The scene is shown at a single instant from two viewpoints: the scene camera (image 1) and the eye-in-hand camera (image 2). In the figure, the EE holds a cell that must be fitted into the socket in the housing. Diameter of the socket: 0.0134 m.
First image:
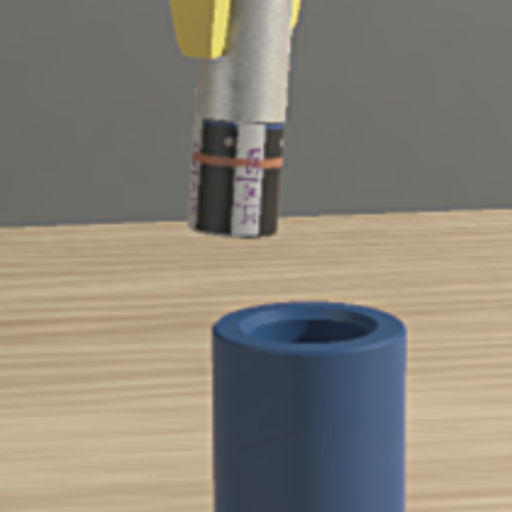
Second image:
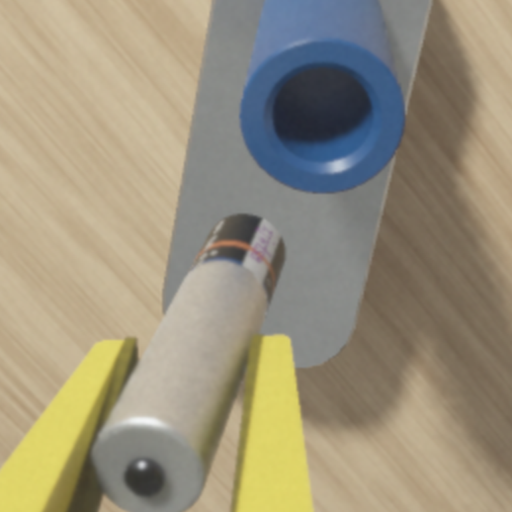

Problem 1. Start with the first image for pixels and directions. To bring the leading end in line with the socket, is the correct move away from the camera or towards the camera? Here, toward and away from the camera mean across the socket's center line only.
towards

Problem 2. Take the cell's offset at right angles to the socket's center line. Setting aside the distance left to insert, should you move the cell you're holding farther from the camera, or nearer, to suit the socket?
Nearer

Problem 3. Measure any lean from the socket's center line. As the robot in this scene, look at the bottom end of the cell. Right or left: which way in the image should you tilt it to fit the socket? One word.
right

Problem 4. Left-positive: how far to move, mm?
-8.7 mm

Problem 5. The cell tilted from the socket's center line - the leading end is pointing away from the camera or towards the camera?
towards
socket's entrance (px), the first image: x=308, y=325
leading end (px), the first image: x=232, y=232
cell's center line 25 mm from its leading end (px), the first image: x=246, y=20
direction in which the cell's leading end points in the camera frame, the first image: [-0.07, 0.99, 0.11]
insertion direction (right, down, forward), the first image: [0.01, 0.98, 0.22]
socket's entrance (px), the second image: x=322, y=118
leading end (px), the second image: x=246, y=249
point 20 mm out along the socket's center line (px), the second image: x=323, y=178
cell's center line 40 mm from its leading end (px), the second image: x=159, y=444
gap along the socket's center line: 6.8 mm
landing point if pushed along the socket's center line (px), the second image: x=250, y=226
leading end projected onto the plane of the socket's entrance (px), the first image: x=232, y=289
